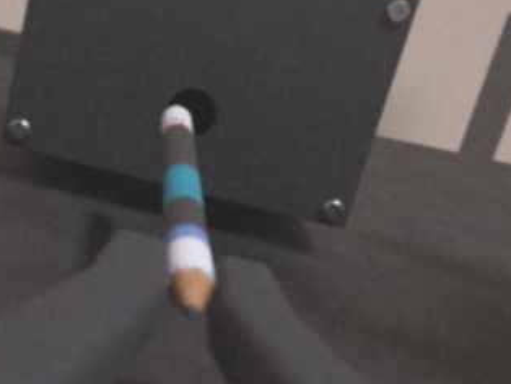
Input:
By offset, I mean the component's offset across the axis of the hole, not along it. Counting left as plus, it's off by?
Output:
4.3 mm
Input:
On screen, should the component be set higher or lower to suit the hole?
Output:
lower
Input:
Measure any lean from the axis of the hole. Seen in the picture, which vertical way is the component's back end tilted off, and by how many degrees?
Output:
Down, 5°
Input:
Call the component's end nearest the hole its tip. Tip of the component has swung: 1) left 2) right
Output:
1
